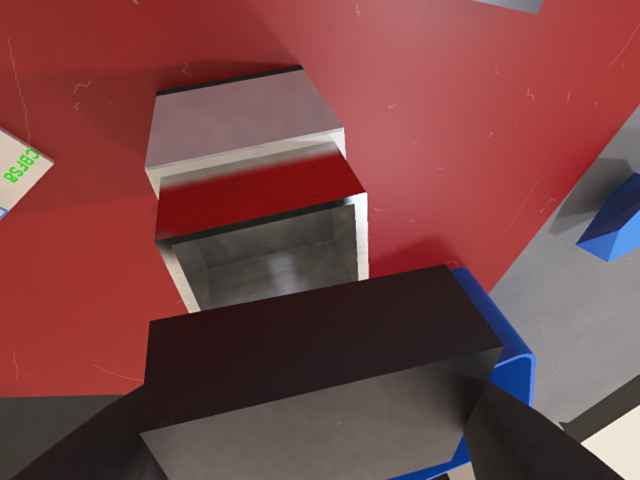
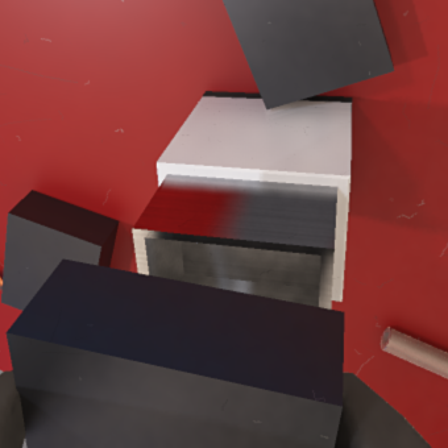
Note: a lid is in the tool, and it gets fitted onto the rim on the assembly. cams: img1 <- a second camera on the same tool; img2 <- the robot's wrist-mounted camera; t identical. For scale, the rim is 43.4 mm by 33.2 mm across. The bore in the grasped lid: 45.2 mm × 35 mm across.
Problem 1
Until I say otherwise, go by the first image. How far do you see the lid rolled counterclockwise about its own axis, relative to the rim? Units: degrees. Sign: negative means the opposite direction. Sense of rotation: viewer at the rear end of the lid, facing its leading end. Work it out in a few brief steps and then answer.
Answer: Across its leading end, its midline runs from (179, 387) to (427, 332)
Matched to the rim, that would run from (182, 393) to (428, 325)
So it's rolled about 5° clockwise
=> -5
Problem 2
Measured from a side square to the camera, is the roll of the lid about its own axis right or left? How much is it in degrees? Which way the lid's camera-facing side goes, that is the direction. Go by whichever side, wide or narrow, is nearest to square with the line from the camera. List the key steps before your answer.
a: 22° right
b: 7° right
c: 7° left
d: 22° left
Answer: Across its leading end, its midline runs from (179, 387) to (427, 332)
Square to the camera, that would run from (184, 396) to (428, 323)
So it's rolled about 7° right
=> b
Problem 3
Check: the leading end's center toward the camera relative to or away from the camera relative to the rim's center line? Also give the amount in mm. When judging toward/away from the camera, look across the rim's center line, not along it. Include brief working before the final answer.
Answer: The first image: leading end at (310, 358), rim at (277, 273)
The second image: leading end at (195, 364), rim at (231, 299)
Let g be the gap along the axis, d the offset away from the first image's camera, and s the offset to the right in the first image
s ≈ 2.3 mm
In the first image it looks 17.5 mm out along the axis: 0.7 g + 0.71 d - 0.01 s = 17.5
In the second image it looks 13.0 mm out along the axis: 0.69 g - 0.69 d + 0.19 s = 13.0
Solving: g = 21.6 mm, d = 3.4 mm
=> Away, 3.4 mm
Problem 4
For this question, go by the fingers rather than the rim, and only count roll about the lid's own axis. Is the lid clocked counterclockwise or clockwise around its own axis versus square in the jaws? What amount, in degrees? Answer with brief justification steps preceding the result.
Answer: Across its leading end, its midline runs from (179, 387) to (427, 332)
Square in the fingers, that would run from (179, 386) to (426, 333)
So it's rolled about 1° counterclockwise
=> Counterclockwise, 1°
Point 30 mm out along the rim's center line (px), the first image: (306, 392)
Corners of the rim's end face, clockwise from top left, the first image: (154, 240), (366, 192), (369, 297), (202, 341)
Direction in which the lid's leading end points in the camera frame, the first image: [-0.24, -0.62, 0.75]
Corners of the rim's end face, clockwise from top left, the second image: (132, 228), (334, 248), (327, 367), (147, 341)
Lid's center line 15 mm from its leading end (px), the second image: (170, 439)
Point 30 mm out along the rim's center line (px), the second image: (196, 419)
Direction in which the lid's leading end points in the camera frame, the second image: [0.22, -0.42, 0.88]
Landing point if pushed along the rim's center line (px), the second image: (220, 286)
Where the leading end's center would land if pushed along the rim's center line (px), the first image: (289, 281)
